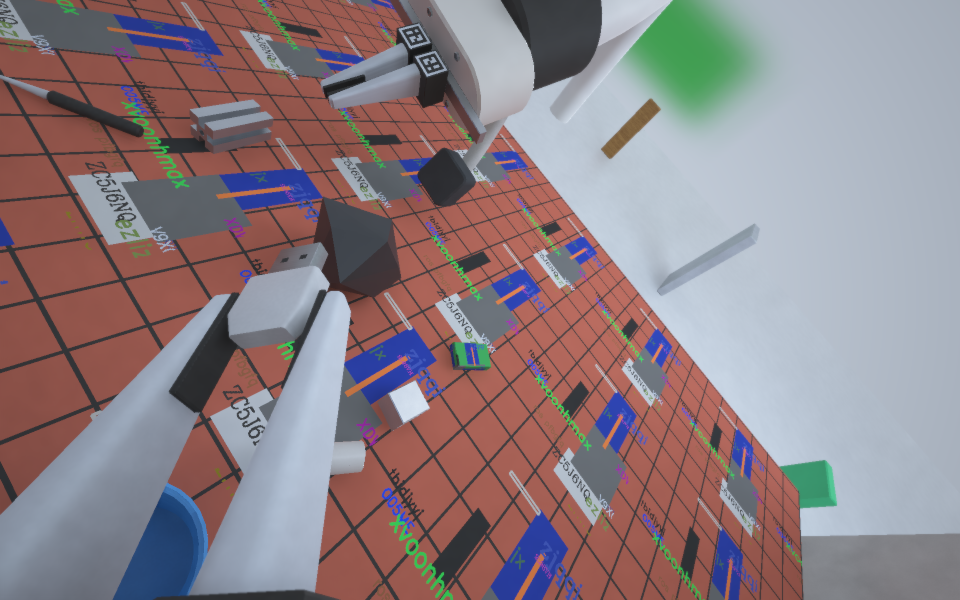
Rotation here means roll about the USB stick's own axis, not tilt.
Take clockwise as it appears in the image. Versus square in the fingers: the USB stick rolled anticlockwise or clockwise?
Anticlockwise

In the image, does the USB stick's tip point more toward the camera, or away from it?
Away

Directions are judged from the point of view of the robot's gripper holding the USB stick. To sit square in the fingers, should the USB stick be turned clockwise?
Yes

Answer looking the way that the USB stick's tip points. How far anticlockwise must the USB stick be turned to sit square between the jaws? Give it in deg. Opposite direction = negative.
-11

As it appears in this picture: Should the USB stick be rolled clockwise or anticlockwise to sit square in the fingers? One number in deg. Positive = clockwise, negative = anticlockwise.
11
